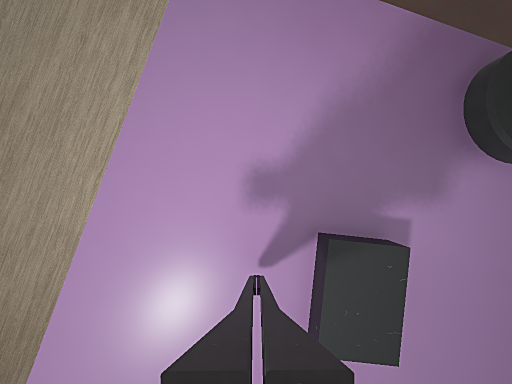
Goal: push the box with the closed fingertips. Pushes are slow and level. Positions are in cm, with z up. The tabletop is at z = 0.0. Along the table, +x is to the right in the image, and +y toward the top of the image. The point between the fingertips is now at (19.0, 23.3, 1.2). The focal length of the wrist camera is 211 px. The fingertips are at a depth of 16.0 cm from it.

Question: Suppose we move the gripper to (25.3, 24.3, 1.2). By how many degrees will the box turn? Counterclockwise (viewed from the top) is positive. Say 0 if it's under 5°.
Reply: -22
